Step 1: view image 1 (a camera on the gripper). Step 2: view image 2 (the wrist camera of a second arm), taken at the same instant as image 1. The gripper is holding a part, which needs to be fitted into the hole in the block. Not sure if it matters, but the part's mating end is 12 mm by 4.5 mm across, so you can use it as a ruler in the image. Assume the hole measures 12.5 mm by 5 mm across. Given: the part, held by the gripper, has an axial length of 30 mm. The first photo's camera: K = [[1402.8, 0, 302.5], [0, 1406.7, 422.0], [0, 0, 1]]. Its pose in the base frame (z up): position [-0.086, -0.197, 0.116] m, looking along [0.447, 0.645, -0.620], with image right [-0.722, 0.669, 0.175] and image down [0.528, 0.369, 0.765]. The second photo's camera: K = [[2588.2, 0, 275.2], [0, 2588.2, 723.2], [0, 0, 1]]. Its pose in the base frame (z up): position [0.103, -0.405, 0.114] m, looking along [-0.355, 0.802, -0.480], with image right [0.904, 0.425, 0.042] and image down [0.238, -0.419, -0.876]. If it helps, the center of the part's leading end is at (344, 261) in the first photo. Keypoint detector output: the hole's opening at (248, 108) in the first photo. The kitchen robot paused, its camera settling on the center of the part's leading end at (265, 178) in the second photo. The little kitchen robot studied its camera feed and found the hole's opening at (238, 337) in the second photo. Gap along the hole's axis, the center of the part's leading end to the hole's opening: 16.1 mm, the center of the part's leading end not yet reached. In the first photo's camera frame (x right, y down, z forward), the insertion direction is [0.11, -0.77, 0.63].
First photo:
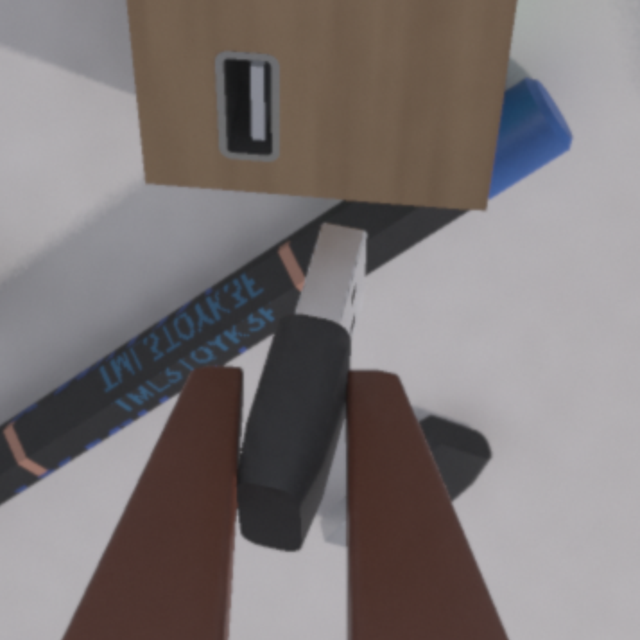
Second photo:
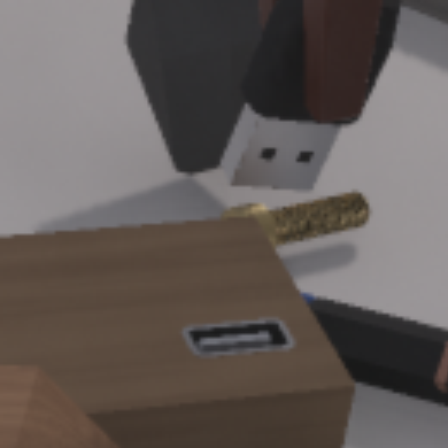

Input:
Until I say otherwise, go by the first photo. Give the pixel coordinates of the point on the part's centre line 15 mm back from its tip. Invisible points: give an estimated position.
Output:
(308, 383)
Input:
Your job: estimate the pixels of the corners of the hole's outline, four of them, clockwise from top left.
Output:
(223, 57), (271, 61), (272, 155), (227, 152)
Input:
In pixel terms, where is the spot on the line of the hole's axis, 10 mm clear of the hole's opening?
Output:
(235, 169)
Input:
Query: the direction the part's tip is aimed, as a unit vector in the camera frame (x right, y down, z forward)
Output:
[0.25, -0.85, 0.47]
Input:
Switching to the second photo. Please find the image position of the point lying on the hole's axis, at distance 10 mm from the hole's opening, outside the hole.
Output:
(249, 273)
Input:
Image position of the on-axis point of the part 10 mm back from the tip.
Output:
(292, 117)
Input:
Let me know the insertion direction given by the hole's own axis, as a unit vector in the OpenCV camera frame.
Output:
[-0.14, 0.71, 0.69]
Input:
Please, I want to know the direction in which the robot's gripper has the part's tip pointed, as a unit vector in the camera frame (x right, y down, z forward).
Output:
[-0.35, 0.62, 0.70]
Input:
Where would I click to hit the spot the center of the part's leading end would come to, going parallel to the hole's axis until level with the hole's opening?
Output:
(248, 281)
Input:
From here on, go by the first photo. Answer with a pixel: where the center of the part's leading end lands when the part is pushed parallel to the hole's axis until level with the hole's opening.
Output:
(357, 158)
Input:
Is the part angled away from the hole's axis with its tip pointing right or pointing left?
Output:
Right
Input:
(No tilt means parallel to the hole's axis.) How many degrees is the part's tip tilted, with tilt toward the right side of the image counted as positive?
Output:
7°
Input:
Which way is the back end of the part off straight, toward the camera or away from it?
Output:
Away from the camera, by 11°.
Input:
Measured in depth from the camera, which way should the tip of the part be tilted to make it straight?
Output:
Away from the camera
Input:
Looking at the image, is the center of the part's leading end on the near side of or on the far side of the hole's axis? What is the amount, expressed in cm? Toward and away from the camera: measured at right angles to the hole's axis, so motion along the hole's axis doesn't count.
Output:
0.4 cm to the far side
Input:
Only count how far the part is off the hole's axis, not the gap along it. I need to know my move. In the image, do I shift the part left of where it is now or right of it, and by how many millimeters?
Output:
Left of it, 13 mm
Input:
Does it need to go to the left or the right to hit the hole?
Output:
left
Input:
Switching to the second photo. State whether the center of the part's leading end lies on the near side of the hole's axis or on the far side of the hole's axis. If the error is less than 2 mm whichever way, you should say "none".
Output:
Far side
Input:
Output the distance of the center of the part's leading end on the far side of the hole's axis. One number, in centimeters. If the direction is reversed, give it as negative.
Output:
1.3
